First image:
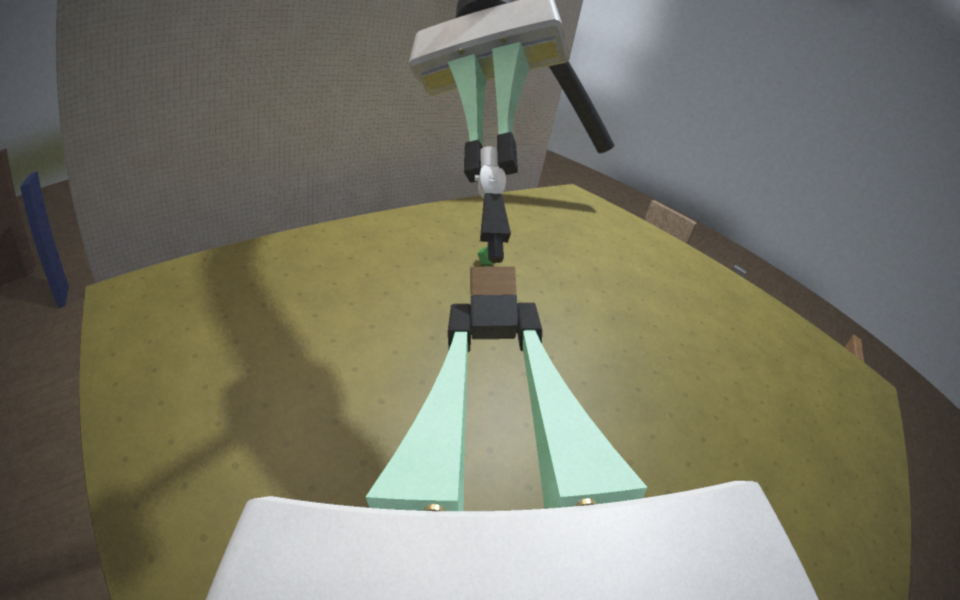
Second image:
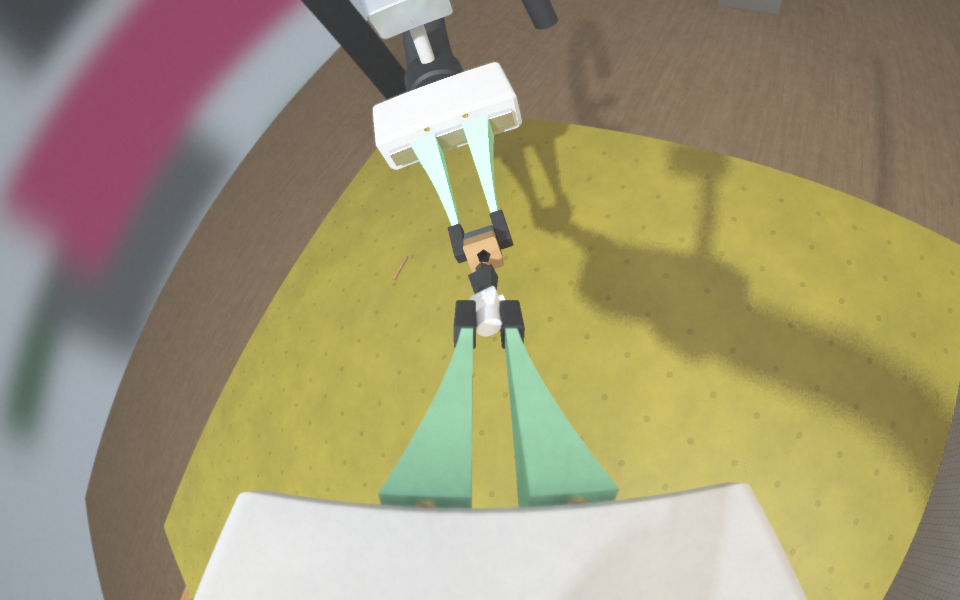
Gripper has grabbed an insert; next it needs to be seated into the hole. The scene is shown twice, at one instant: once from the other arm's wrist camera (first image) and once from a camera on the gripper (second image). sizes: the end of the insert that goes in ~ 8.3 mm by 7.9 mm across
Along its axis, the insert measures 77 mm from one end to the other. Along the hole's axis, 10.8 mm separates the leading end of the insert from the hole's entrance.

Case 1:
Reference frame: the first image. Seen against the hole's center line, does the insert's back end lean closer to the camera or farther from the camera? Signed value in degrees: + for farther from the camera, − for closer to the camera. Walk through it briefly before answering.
Leading end at (496, 260)
50 mm back along its center line: (491, 184)
If it were straight, that would be at (493, 184)
The difference has a component of 0.1 px closer to the camera
At about 1.06 px/mm, that's 0.1 / 1.06 = 0.1 mm
Its back end leans asin(0.1 / 50) = 0° that way
Answer: 0
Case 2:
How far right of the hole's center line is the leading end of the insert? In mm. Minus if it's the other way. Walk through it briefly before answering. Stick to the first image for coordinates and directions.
Leading end at (496, 260), hole at (492, 276)
Gap along the axis ≈ 10.8 mm
Pushed straight in, it lands at (497, 279)
Its miss has a component of 4.8 px right
Scale that way ≈ 1.98 px/mm
Offset = 4.8 / 1.98 = 2.4 mm
Answer: 2.4
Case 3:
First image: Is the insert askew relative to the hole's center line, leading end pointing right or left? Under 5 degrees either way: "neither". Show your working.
Leading end at (496, 260)
50 mm back along its center line: (491, 184)
If it were straight, that would be at (493, 184)
The difference has a component of 1.5 px left
At about 1.72 px/mm, that's 1.5 / 1.72 = 0.9 mm
Its back end leans asin(0.9 / 50) = 1° that way, so its leading end points right
Answer: neither
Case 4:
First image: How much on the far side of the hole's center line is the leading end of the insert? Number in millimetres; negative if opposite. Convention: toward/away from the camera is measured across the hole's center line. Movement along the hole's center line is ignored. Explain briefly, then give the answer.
The first image: leading end at (496, 260), hole at (492, 276)
The second image: leading end at (482, 268), hole at (483, 256)
Let g be the gap along the axis, d the offset away from the first image's camera, and s the offset to the right in the first image
s ≈ 2.4 mm
In the first image it looks 8.3 mm out along the axis: 0.9 g - 0.43 d = 8.3
In the second image it looks 7.3 mm out along the axis: 0.33 g + 0.93 d + 0.19 s = 7.3
Solving: g = 10.9 mm, d = 3.5 mm
Answer: 3.5
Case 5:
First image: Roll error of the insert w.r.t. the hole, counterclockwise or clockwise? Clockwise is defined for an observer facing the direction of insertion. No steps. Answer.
counterclockwise
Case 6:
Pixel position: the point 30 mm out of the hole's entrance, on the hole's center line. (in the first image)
(490, 225)
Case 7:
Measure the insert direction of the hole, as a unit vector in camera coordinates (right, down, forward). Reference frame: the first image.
[0.02, 0.93, -0.38]
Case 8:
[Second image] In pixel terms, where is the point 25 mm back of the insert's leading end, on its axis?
(484, 283)
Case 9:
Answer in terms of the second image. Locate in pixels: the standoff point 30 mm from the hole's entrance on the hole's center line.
(485, 273)
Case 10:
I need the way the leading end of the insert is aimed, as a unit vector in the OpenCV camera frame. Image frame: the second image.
[-0.04, -0.42, 0.91]
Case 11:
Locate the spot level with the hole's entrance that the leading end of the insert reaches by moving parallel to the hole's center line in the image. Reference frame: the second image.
(481, 262)
